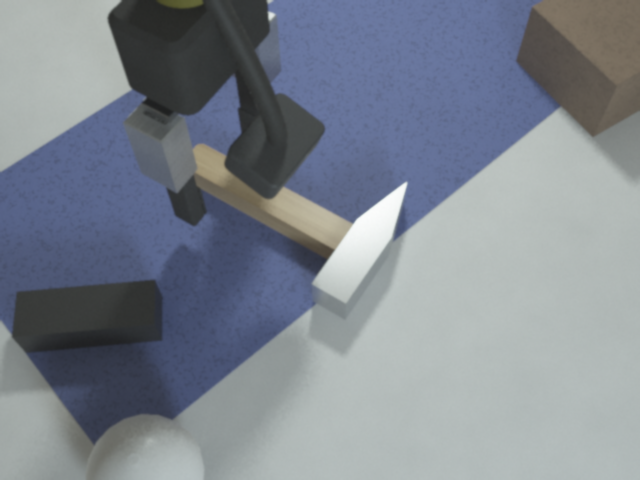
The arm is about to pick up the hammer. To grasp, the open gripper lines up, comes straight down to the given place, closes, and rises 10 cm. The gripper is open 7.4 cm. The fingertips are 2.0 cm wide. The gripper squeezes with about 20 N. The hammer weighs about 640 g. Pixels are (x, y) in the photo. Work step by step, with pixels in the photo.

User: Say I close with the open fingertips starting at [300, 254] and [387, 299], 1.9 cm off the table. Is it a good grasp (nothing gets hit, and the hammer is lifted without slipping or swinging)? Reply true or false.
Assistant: Way in: clear.
The fingers overlap it by 1.0 cm from their tips.
Width at the pads: 2.9 cm
Once gripped, the pads press on it head-on.
Weight: about 640 g
Center of mass: [353, 251], 2.5 cm horizontally from the middle of where it's gripped
The pads can hold that.
Answer: true
